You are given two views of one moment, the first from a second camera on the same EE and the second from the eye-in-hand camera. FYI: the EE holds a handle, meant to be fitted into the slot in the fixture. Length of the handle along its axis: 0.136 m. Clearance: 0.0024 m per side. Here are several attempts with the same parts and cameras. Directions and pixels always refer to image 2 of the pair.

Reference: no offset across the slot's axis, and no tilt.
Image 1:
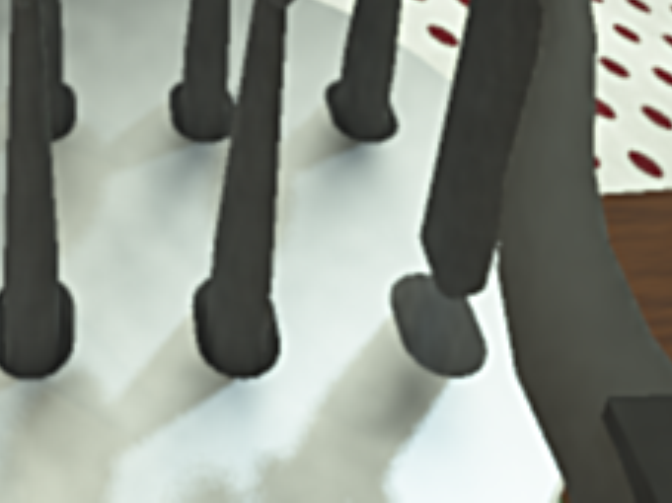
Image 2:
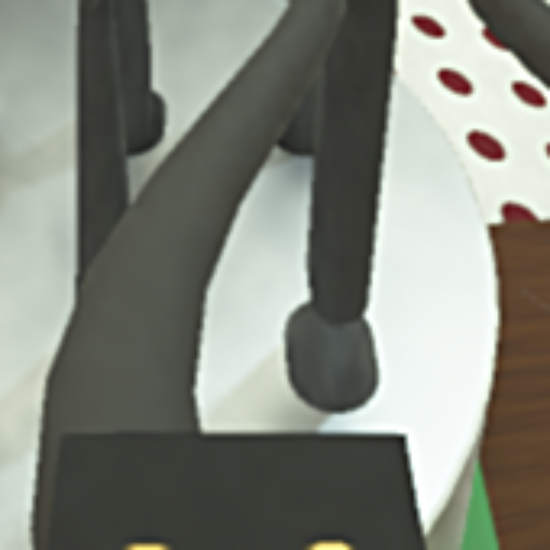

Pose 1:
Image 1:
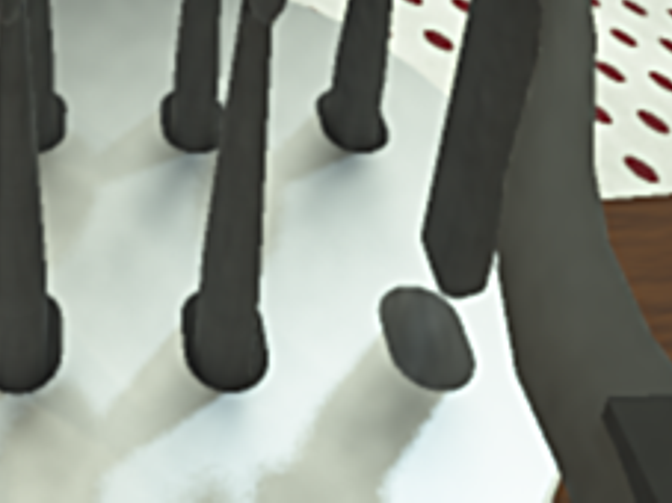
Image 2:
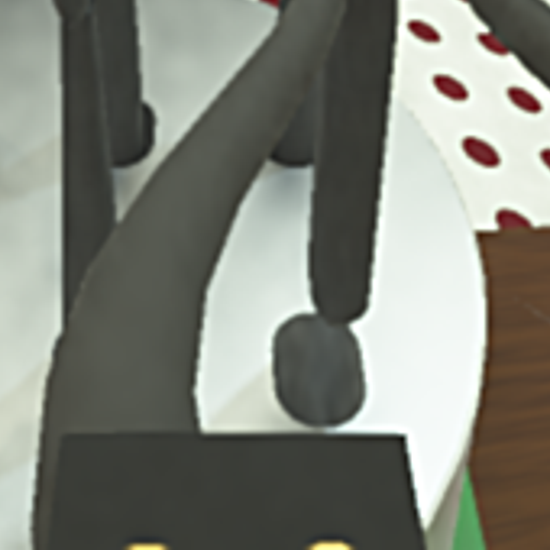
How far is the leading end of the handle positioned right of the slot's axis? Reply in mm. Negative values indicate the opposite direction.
2

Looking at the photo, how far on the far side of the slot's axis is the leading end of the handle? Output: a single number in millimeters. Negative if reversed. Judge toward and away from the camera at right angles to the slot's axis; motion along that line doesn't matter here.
1

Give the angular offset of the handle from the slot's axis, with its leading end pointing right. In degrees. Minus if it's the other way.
0
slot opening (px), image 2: (318, 367)
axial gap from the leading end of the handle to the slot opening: 11 mm
